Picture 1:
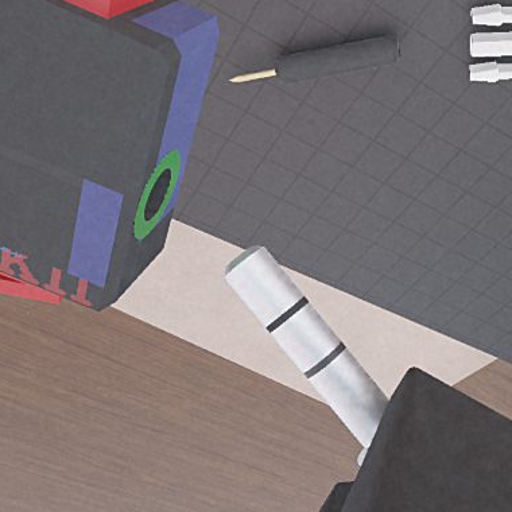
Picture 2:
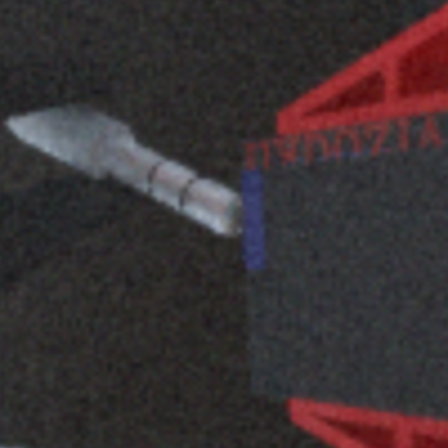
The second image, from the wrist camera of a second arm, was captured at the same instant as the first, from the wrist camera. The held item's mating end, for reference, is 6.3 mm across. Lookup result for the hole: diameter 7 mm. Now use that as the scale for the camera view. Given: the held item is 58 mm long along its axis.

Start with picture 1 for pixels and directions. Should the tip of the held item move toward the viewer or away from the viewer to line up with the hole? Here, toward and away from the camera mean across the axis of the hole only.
Toward
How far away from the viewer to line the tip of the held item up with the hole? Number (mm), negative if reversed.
-3.2
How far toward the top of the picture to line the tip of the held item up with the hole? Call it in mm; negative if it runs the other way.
3.1
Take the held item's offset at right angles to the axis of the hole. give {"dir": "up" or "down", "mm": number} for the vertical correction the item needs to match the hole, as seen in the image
{"dir": "up", "mm": 3.1}
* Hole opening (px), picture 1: [157, 194]
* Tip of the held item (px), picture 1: [239, 256]
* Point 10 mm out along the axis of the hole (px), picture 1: [234, 227]
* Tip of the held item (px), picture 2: [239, 218]
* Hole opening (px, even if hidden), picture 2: [281, 246]
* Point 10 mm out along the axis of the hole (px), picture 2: [241, 247]
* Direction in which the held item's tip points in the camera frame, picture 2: [0.73, 0.41, -0.55]
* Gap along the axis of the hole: 11.5 mm
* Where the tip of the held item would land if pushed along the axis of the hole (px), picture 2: [285, 215]
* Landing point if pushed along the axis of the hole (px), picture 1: [153, 220]
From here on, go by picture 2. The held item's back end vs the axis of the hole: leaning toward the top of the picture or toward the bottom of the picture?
Up
